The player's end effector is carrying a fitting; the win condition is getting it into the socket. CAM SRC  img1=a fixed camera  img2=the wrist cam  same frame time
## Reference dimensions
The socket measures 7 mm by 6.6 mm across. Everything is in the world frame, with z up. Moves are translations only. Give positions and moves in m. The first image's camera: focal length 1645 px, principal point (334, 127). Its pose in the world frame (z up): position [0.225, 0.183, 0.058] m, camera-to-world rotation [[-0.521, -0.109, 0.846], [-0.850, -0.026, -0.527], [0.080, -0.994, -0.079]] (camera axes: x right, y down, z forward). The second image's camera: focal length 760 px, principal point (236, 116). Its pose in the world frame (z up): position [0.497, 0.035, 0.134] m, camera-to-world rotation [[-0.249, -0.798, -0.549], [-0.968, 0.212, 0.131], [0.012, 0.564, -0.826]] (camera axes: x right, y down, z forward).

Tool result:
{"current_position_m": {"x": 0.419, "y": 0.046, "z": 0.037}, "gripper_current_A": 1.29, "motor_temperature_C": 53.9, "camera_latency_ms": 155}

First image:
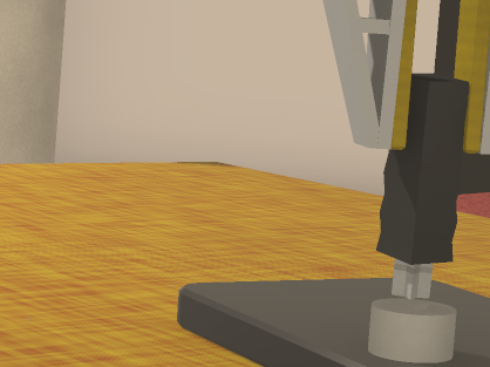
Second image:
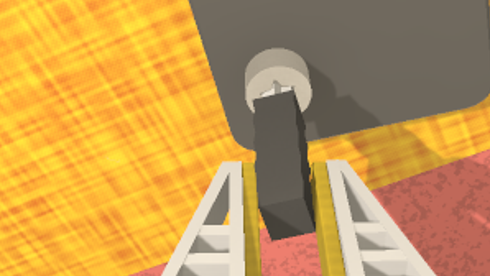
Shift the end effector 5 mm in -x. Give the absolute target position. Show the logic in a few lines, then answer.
Now at {"x": 0.419, "y": 0.046, "z": 0.037}
Move by {"x": -0.005, "y": 0.000, "z": 0.000}
x: 0.419 - 0.005 = 0.414
y: 0.046 + 0.000 = 0.046
z: 0.037 + 0.000 = 0.037
=> {"x": 0.414, "y": 0.046, "z": 0.037}
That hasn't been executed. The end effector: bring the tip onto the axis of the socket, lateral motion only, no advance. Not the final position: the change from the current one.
{"x": -0.001, "y": 0.000, "z": 0.000}
